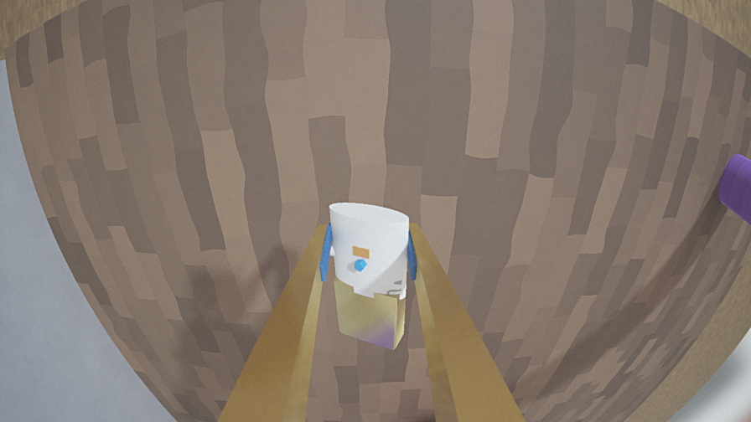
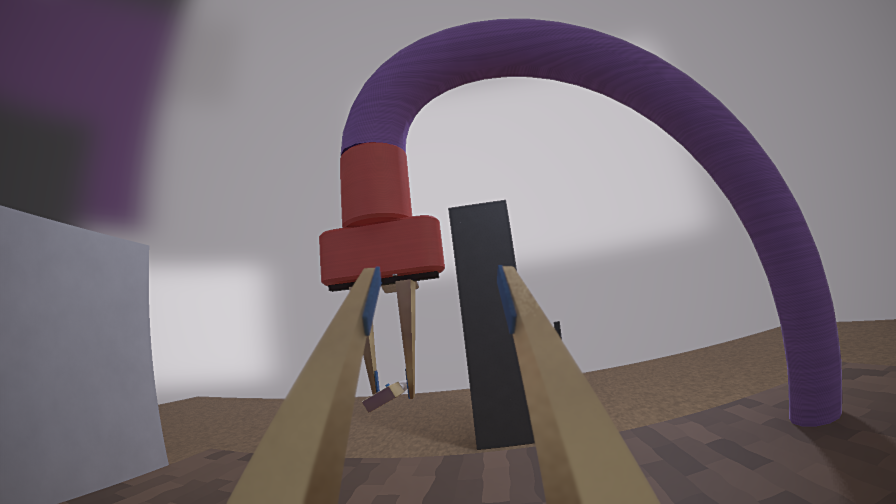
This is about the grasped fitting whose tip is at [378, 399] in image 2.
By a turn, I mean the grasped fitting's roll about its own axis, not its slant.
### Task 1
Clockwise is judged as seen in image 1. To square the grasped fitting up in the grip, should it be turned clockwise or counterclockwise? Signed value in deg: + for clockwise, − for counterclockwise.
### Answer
-26
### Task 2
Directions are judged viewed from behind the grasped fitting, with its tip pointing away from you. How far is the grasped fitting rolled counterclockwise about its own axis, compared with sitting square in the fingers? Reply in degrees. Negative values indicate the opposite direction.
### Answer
-26
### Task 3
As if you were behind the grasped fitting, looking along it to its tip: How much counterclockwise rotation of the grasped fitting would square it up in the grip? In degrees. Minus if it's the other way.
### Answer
+26
